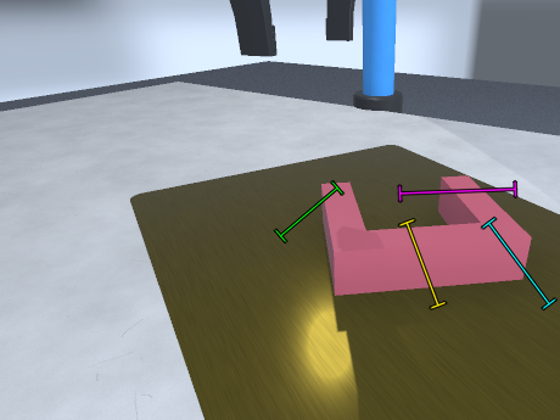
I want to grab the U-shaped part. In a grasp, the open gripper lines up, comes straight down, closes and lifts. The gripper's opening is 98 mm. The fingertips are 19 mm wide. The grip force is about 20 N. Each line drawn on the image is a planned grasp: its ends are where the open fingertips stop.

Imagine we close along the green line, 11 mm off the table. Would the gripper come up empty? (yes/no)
yes
